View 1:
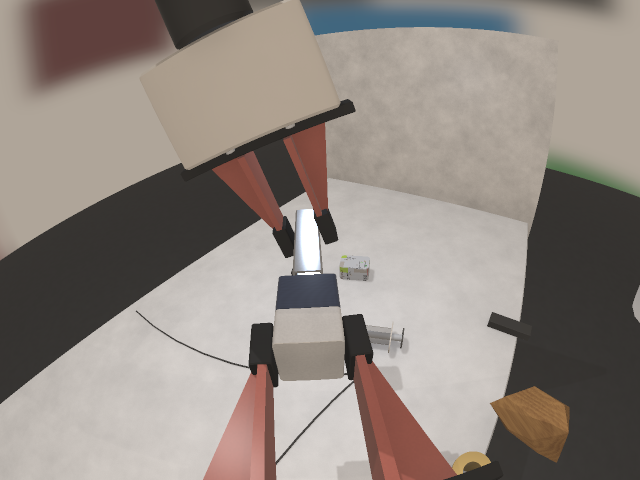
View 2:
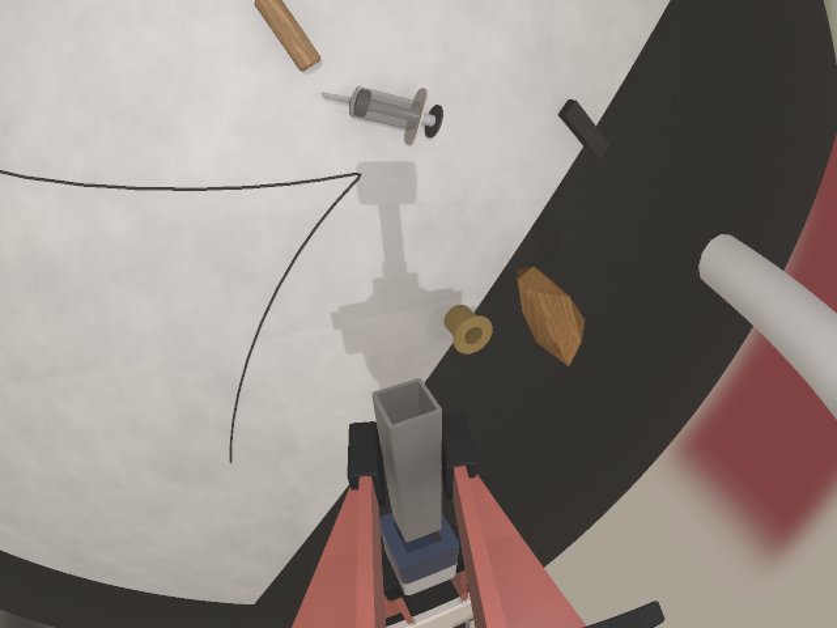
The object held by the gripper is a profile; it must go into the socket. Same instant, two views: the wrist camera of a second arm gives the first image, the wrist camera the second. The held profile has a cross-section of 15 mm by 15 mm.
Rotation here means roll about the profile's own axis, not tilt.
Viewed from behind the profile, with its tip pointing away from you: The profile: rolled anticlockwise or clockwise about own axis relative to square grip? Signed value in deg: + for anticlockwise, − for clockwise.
18
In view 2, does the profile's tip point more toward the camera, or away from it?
Away
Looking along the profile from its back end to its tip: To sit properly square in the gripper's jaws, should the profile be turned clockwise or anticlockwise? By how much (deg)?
18° clockwise
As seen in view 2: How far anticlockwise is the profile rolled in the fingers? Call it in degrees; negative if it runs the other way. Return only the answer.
18
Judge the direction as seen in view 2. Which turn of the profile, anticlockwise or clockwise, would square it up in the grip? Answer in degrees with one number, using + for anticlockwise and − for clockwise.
-18
